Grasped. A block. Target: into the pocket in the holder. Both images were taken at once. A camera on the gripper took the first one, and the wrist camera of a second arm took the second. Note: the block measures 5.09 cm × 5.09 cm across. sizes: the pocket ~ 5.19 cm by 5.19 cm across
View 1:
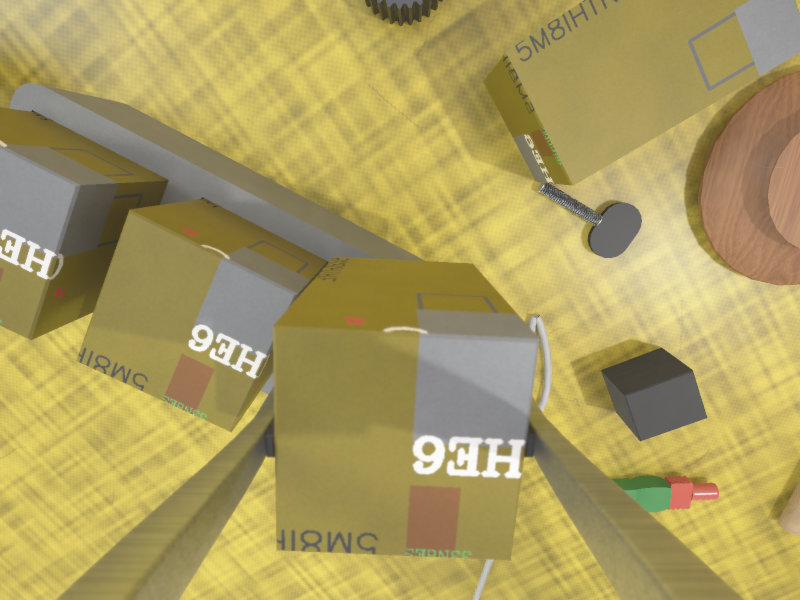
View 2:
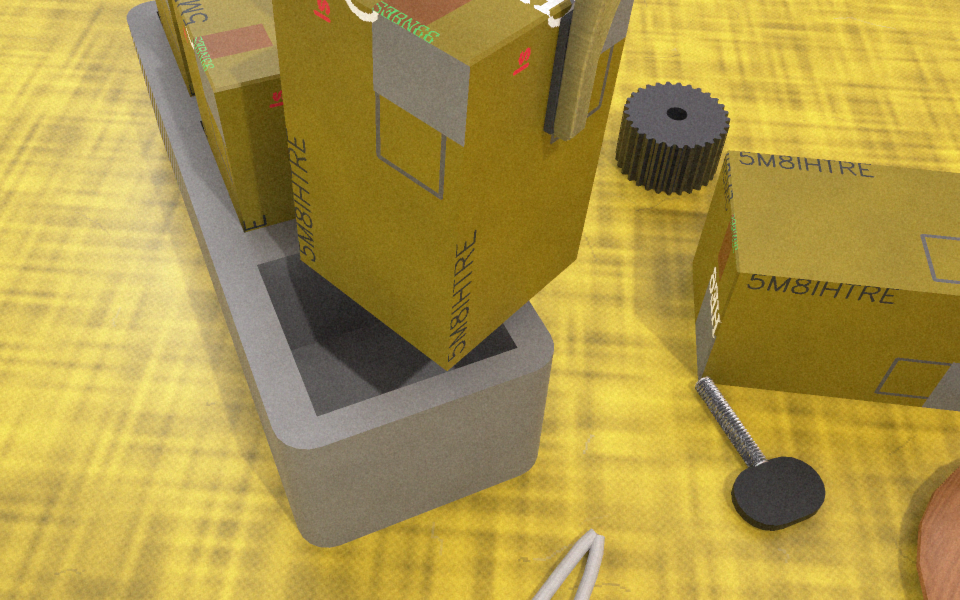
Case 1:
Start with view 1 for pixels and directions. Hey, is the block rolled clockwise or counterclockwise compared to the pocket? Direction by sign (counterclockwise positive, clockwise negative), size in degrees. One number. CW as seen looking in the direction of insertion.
25
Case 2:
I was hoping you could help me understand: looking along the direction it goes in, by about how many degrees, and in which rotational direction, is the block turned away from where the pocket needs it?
25° counterclockwise
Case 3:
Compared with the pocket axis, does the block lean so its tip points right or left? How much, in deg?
1° left
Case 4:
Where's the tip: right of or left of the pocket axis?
right
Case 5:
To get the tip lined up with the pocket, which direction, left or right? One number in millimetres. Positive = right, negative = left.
-2.7
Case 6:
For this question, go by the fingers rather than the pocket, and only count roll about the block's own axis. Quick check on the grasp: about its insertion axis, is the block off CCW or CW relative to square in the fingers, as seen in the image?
CW
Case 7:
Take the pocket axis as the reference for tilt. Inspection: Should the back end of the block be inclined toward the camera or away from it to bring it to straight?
The back end should be inclined 2° away from the camera.
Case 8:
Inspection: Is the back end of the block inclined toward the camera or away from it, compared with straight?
The back end is inclined 2° toward the camera.
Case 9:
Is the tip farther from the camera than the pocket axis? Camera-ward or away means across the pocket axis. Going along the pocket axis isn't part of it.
no
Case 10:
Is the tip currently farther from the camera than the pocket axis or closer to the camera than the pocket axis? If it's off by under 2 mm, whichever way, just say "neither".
closer
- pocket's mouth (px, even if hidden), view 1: [388, 362]
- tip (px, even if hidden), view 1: [399, 325]
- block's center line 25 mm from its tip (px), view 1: [399, 348]
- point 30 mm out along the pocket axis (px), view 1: [384, 397]
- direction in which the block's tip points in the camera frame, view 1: [0.00, -0.24, 0.97]
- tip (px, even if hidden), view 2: [440, 261]
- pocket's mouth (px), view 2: [383, 305]
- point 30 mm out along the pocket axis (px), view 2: [376, 221]
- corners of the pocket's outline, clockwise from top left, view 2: [256, 265], [437, 213], [517, 347], [316, 416]
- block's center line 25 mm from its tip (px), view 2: [444, 190]
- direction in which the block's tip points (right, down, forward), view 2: [-0.07, 0.65, 0.76]
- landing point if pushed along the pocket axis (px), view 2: [440, 274]
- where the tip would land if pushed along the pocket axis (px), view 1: [400, 321]
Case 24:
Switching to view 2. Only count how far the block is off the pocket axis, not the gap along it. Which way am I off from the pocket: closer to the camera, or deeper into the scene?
Deeper into the scene.
